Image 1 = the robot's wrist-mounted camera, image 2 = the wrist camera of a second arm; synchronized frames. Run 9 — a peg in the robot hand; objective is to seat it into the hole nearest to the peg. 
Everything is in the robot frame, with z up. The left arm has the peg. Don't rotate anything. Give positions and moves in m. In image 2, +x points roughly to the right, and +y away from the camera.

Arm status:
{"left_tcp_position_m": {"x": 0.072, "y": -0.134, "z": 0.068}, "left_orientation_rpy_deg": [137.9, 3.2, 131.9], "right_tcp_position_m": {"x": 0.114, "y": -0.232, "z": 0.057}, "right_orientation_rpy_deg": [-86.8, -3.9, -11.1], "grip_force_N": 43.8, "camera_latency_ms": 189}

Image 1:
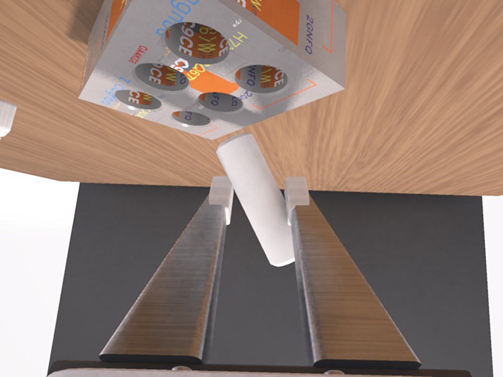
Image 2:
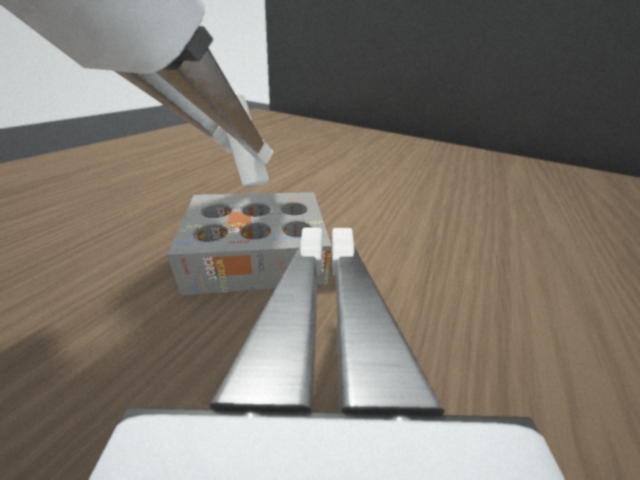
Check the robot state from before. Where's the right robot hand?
{"x": 0.114, "y": -0.232, "z": 0.057}
